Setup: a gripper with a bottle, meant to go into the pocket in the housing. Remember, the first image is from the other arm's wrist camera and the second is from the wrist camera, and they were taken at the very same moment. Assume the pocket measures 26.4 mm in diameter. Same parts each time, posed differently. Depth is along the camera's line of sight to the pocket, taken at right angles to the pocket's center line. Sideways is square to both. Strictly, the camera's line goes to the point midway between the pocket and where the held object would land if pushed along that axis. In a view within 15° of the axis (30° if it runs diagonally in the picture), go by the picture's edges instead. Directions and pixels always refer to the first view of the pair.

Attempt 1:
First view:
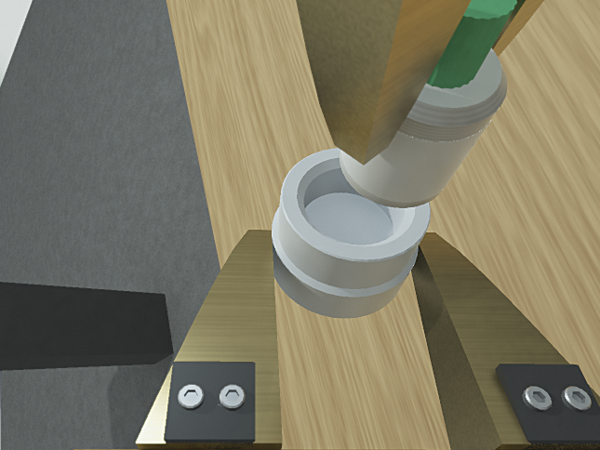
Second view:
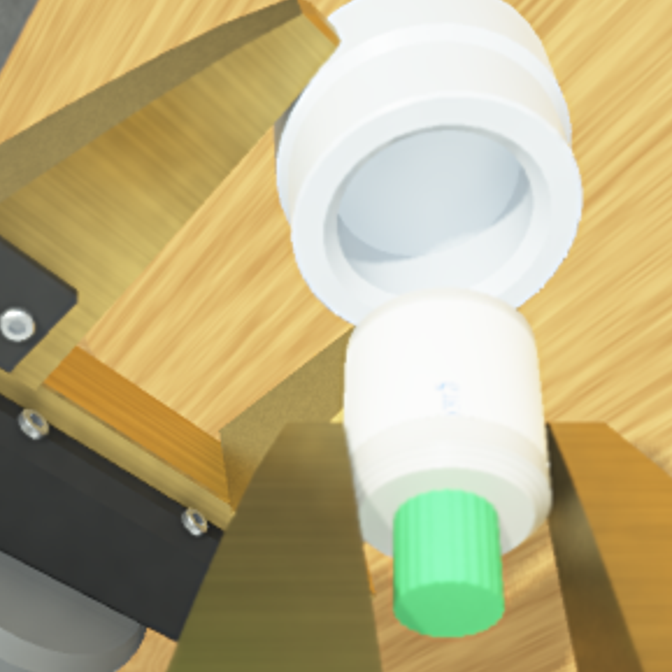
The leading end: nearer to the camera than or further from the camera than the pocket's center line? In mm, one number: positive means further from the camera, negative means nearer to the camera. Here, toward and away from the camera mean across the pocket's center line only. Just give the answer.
-3.4

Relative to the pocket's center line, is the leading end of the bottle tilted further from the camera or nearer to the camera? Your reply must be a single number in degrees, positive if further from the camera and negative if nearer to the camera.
7
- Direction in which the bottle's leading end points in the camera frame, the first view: [-0.03, 0.41, 0.91]

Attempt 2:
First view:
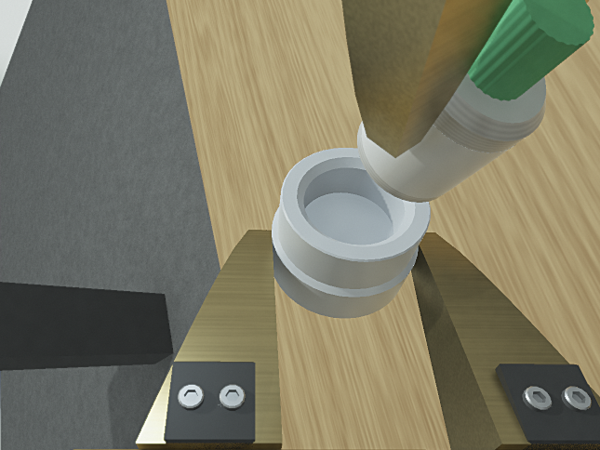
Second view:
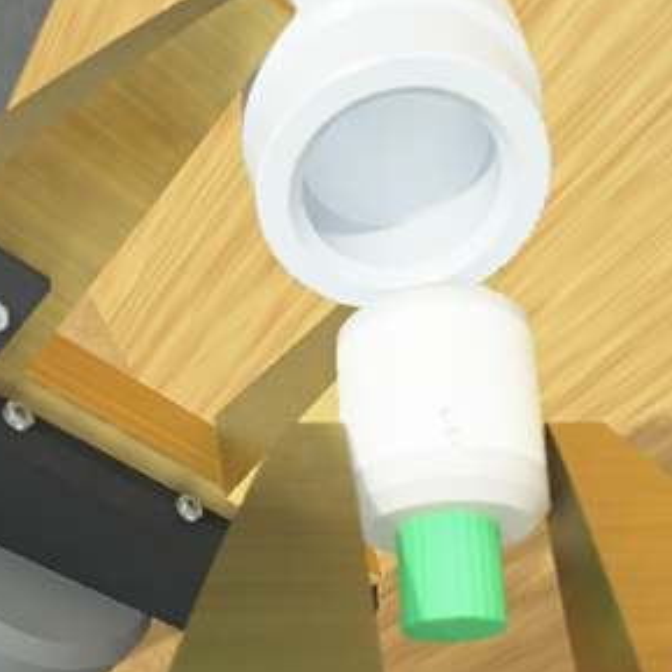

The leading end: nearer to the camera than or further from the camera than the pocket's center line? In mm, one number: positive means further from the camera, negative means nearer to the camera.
-1.1

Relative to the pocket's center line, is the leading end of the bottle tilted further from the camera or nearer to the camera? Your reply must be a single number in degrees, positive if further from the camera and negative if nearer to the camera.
10
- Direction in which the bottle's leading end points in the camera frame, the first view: [-0.25, 0.26, 0.93]

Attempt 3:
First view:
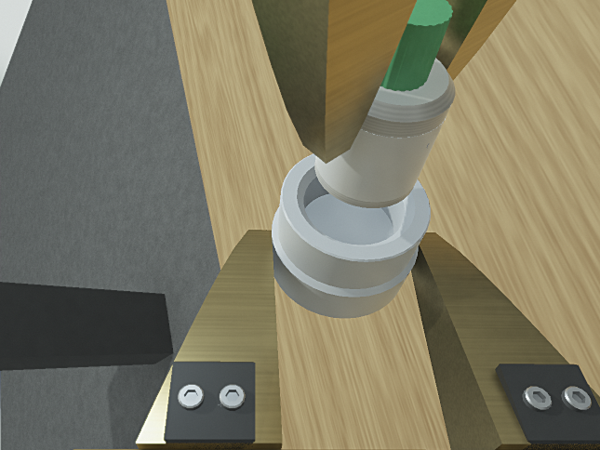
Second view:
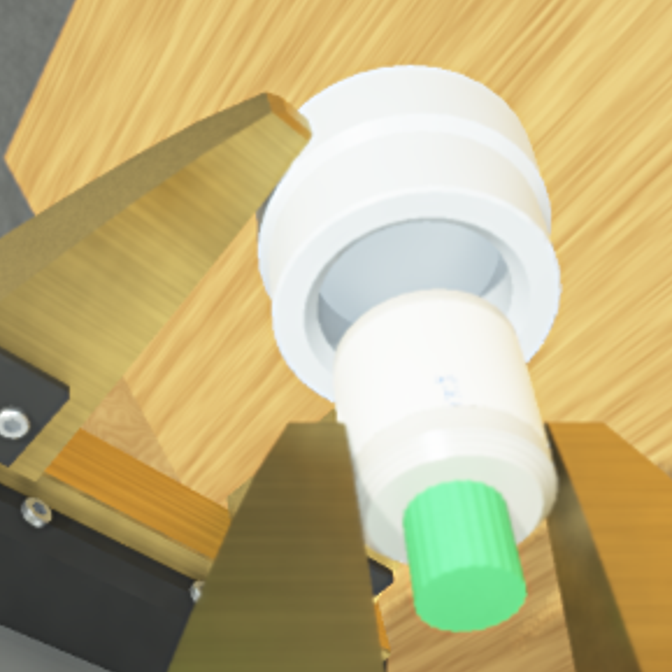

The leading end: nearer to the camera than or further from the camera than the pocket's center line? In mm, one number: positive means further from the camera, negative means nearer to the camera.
0.0

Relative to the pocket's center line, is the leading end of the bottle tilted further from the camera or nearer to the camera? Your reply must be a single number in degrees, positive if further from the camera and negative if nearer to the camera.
0
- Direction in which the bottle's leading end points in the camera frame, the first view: [-0.03, 0.53, 0.85]
